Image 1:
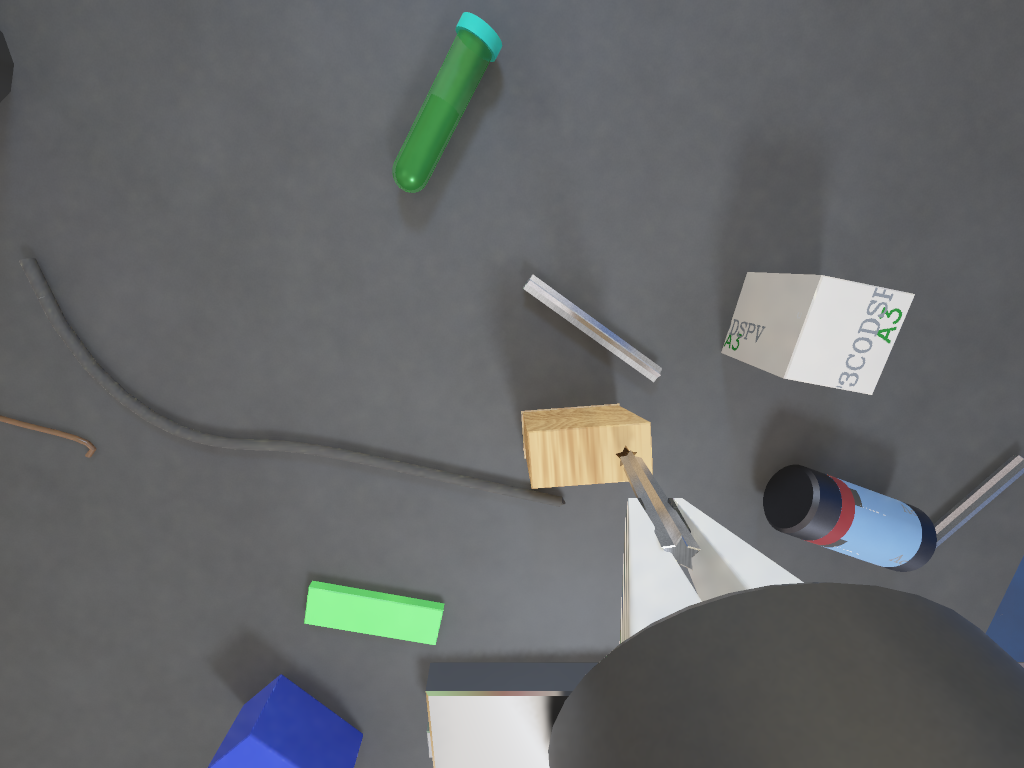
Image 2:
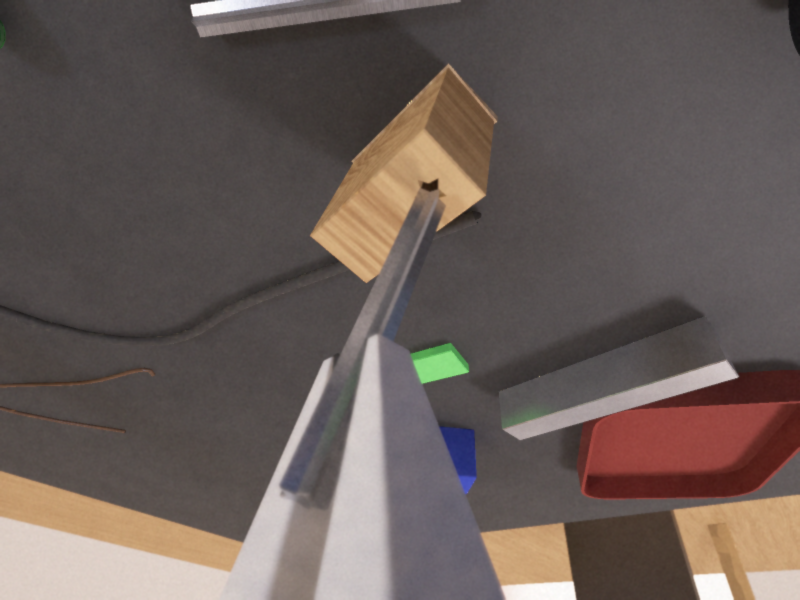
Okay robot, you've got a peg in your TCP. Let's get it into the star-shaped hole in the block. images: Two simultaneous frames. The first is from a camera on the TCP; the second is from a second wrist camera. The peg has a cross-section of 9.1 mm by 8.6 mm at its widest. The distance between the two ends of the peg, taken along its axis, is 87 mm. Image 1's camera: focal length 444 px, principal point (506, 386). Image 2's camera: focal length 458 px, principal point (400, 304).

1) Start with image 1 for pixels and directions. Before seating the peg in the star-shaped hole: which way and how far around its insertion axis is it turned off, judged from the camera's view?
clockwise 4°

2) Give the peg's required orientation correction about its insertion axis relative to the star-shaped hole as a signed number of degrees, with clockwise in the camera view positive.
-4°

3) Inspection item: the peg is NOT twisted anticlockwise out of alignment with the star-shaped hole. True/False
True

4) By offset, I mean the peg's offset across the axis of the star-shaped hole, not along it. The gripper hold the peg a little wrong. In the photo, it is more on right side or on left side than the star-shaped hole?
Right side

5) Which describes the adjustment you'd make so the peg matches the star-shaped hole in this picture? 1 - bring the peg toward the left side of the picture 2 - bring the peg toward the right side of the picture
1

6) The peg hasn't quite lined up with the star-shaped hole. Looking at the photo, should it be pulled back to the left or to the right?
It should be pulled back to the left.

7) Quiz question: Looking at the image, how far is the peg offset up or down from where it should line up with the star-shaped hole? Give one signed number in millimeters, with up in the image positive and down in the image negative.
-1 mm

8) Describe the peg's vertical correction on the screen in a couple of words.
Move it up

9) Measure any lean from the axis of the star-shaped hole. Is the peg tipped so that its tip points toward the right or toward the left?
Its tip points toward the right.

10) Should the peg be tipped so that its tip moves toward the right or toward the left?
Its tip should move toward the left.

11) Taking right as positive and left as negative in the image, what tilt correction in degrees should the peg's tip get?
-8°
